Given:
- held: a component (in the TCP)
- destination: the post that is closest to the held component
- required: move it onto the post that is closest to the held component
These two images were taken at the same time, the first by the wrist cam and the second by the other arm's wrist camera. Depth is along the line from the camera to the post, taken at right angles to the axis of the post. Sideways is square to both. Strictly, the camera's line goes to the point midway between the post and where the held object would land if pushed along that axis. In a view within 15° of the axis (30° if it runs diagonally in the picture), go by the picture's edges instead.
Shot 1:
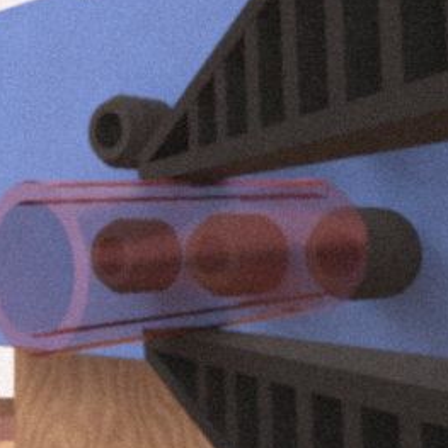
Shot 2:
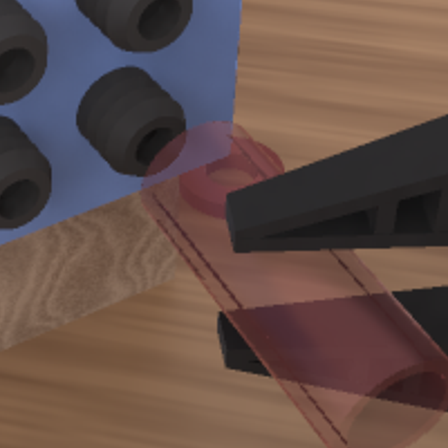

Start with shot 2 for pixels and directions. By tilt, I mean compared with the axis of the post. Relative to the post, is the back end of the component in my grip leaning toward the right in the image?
No
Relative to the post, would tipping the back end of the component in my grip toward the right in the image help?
Yes
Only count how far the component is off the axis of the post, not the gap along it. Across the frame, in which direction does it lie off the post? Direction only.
right
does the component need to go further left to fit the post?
yes
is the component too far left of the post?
no
